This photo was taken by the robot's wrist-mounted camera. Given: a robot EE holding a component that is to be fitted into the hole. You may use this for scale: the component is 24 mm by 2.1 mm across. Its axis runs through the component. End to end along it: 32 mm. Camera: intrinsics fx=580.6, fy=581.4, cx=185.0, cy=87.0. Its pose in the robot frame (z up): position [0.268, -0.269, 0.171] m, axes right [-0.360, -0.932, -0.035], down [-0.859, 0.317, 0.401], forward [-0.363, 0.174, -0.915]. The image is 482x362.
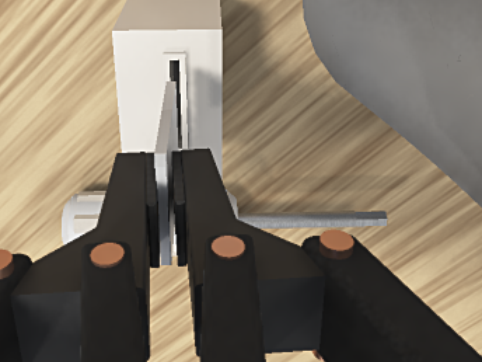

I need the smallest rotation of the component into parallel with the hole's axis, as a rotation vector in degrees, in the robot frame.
[0, 0, 0]
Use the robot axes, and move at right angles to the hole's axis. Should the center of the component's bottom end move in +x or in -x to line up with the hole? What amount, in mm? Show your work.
Move right ≈ 0.0 mm, along [-0.46, -0.89, 0.00]
Move away from the camera ≈ 0.1 mm, along [-0.89, 0.46, 0.00]
x: 0.0 × -0.46 + 0.1 × -0.89 = -0.1 mm
Answer: -x, 0.1 mm
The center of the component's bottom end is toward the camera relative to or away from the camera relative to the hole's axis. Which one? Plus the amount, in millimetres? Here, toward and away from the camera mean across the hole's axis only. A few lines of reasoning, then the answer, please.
Leading end at (173, 128), hole at (175, 105)
Gap along the axis ≈ 12.7 mm
Pushed straight in, it lands at (175, 105)
Its miss has a component of 0.5 px toward the camera
Scale that way ≈ 3.62 px/mm
Offset = 0.5 / 3.62 = 0.1 mm
Answer: toward, 0.1 mm
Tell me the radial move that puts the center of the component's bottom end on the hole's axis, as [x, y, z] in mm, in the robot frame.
[-0.1, 0.0, 0.0]
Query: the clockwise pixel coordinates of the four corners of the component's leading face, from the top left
(166, 80), (175, 80), (179, 173), (170, 173)
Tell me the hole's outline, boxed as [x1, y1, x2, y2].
[169, 59, 182, 148]
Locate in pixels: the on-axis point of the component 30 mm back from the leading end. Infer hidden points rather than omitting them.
(164, 205)
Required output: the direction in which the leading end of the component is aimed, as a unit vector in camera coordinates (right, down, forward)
[0.04, -0.40, 0.92]
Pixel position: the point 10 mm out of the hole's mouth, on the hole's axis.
(173, 124)
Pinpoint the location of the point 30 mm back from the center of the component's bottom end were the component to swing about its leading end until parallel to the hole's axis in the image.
(164, 205)
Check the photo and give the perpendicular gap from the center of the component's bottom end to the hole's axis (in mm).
0.1 mm
